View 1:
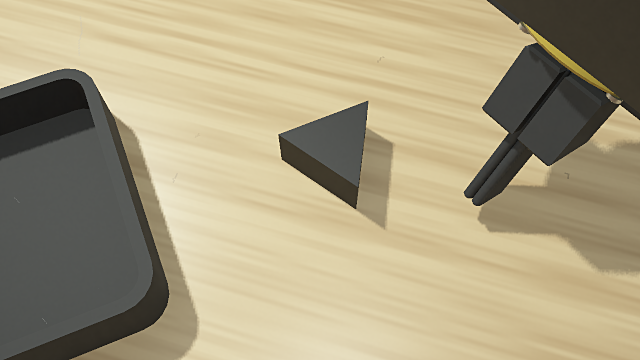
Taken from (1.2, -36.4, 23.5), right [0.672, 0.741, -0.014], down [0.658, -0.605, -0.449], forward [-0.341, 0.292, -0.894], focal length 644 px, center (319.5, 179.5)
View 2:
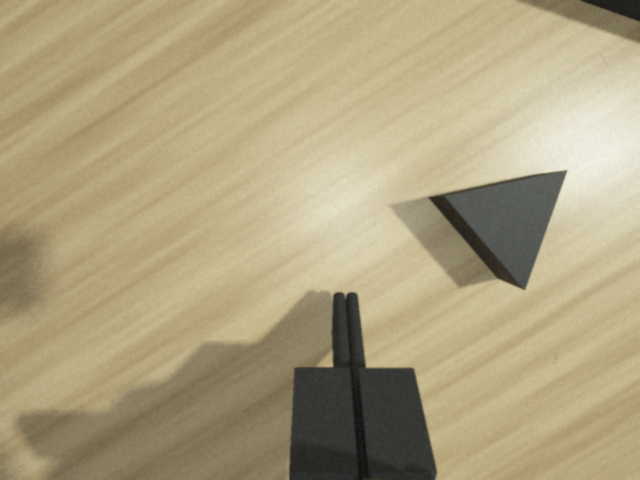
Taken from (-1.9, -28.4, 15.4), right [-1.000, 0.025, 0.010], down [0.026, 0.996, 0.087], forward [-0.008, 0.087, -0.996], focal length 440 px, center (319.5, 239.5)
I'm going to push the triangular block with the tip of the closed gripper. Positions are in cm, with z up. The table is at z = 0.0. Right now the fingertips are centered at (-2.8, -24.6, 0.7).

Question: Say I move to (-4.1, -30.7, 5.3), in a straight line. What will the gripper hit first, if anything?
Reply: Nothing

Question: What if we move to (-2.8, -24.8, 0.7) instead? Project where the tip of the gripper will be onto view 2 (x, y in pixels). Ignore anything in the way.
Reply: (344, 306)

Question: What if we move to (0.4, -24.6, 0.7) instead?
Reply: (251, 315)
